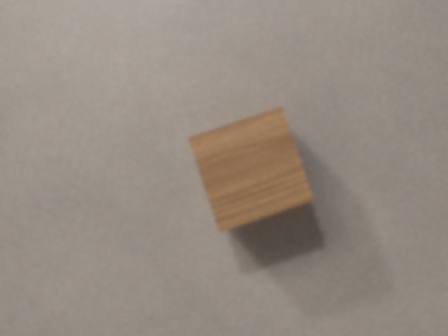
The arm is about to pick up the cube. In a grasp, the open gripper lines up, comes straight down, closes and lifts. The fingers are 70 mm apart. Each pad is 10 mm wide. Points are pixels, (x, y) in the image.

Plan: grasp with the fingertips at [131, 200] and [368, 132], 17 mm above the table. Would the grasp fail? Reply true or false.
false
